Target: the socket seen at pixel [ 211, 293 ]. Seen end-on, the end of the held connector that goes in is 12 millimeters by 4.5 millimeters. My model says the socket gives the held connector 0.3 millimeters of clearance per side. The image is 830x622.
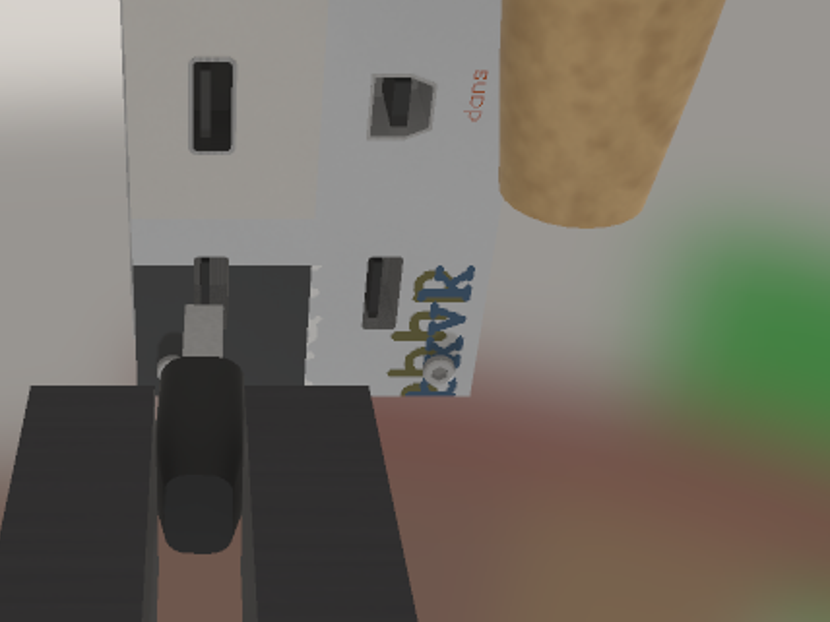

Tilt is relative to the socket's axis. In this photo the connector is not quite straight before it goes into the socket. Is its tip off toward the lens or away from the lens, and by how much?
Away from the lens, 2°

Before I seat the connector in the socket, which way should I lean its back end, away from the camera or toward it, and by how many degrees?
Away from the camera, by 2 degrees.

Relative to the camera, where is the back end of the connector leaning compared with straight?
Toward the camera

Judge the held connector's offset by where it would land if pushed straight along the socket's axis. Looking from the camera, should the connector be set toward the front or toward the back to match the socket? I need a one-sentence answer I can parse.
It should be set toward the back.

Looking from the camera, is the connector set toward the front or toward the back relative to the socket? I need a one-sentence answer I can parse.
It is set toward the front.

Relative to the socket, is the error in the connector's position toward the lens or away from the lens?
Toward the lens

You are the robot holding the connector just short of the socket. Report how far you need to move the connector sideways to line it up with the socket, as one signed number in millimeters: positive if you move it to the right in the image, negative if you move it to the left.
+1 mm

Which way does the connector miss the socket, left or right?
left
